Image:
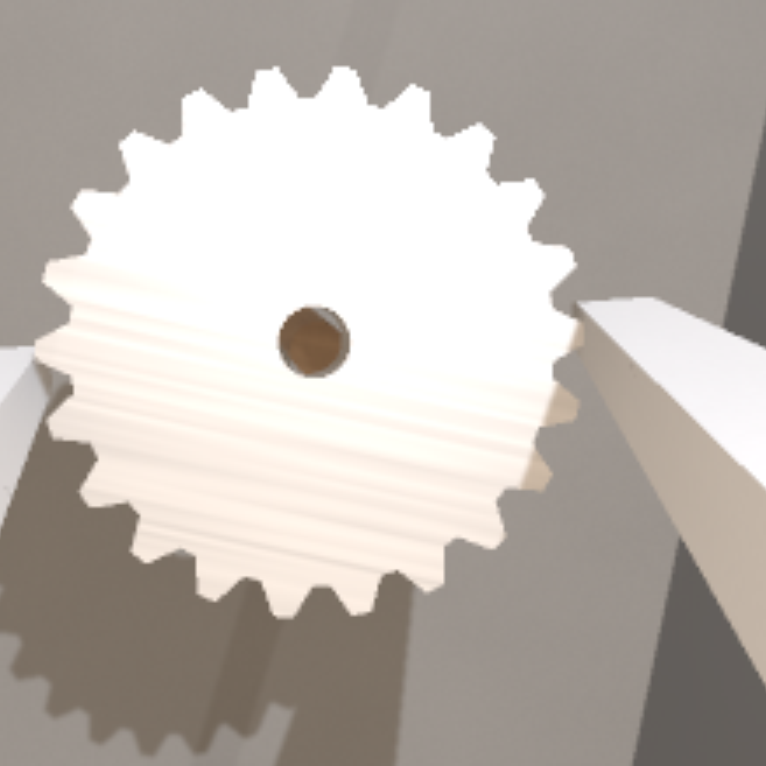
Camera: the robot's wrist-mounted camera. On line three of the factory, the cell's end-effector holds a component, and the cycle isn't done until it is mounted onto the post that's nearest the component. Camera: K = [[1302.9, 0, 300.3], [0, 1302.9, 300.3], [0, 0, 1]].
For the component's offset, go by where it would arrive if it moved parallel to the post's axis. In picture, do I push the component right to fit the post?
Yes
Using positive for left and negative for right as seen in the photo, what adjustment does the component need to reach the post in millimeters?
-2.3 mm
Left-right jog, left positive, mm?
-2.3 mm
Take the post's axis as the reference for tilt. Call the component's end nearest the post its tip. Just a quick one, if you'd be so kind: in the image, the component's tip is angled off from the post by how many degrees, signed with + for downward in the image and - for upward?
+5°
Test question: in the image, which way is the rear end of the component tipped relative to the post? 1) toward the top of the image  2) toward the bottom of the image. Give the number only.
1
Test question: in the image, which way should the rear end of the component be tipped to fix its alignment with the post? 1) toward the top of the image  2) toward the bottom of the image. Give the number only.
2
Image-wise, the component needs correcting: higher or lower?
Lower
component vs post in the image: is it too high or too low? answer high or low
high
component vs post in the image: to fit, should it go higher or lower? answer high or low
low
